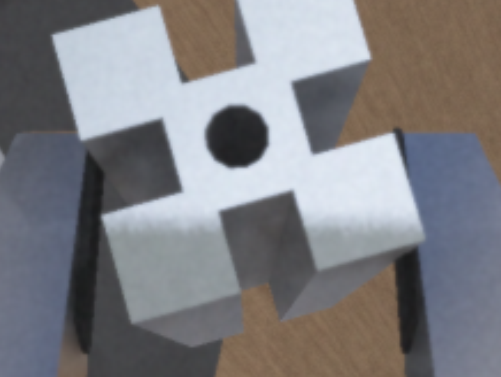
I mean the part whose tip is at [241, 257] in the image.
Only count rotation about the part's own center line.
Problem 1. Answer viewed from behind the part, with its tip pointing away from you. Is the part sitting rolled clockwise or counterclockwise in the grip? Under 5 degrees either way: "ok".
counterclockwise
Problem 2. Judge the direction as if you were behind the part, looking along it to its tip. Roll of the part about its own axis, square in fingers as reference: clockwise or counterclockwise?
counterclockwise
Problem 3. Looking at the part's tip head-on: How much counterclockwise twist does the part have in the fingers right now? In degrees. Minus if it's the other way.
-16.0
